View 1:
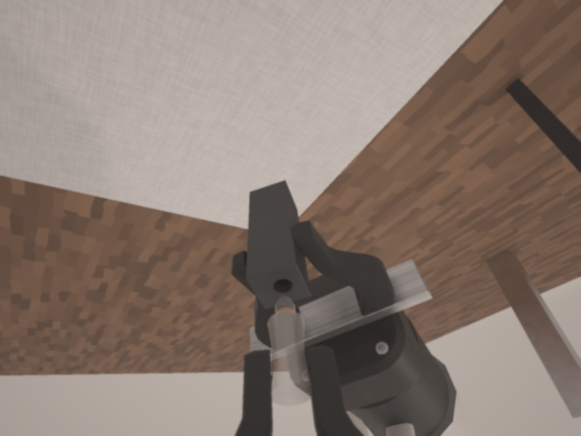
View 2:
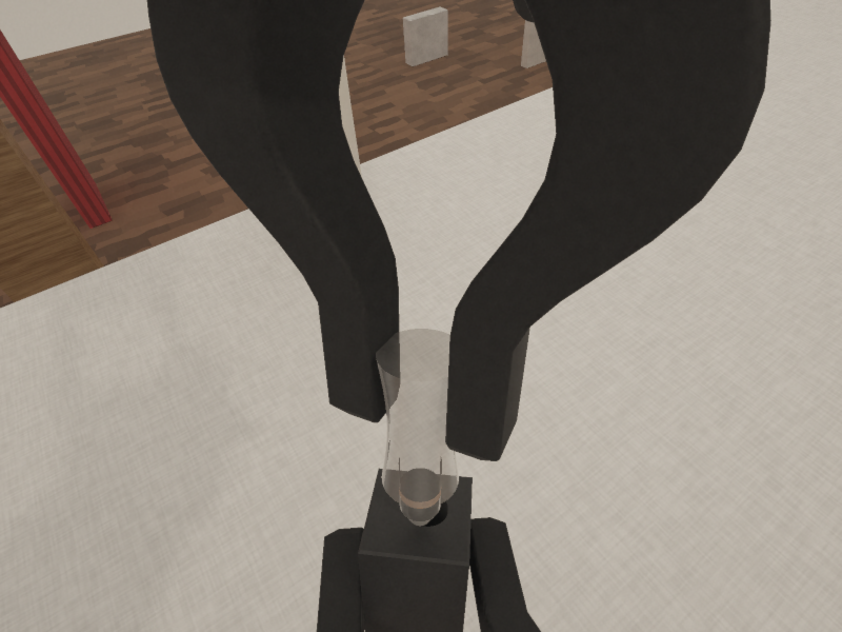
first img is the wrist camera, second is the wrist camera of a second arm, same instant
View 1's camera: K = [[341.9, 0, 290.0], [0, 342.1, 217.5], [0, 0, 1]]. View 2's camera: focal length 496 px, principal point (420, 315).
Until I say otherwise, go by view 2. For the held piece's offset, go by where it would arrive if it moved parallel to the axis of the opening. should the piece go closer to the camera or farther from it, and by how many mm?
farther from the camera, 3 mm
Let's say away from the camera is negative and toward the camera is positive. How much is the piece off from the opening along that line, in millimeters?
+3 mm
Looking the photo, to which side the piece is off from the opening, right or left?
Left
